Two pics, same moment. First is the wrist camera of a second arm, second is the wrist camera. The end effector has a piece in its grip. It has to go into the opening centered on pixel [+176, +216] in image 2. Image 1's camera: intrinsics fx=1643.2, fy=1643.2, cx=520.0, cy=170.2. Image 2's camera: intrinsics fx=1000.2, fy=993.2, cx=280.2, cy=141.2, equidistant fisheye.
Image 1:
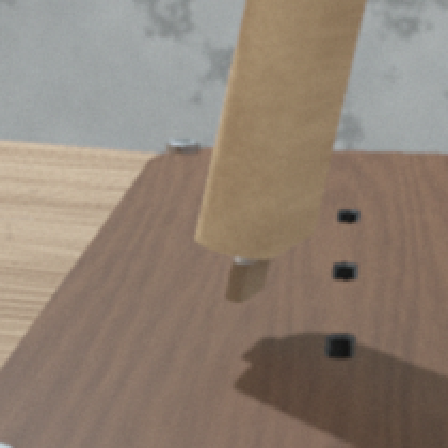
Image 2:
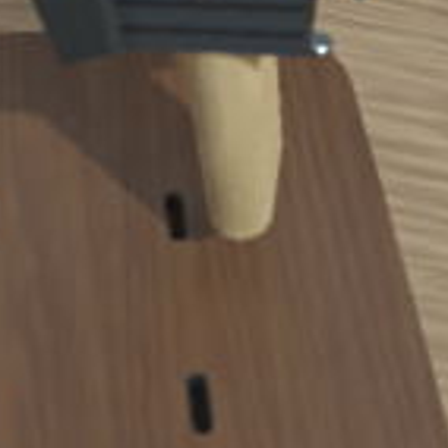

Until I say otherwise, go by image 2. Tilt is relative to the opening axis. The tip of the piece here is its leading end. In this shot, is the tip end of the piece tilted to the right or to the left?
It's tilted to the right.
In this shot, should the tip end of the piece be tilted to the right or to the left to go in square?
It should be tilted to the left.
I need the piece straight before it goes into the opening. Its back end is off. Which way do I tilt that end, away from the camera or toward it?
Away from the camera.
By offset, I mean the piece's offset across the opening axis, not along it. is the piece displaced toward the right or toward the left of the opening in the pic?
toward the right
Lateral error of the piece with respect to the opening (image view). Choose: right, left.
Right
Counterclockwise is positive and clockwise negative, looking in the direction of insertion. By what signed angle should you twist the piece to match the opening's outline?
+16°
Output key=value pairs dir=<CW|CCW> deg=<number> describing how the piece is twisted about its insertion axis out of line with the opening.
dir=CW deg=16
